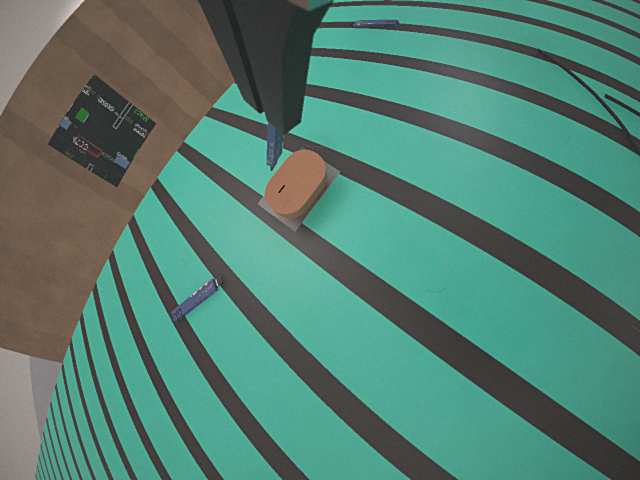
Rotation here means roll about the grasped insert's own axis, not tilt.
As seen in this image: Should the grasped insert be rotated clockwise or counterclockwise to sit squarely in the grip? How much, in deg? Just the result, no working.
clockwise, 24 degrees
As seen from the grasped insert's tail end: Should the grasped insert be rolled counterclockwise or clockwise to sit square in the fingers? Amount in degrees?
clockwise, 24 degrees
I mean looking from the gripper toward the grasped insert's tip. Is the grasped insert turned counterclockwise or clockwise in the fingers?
counterclockwise
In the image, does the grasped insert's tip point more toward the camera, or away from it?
away
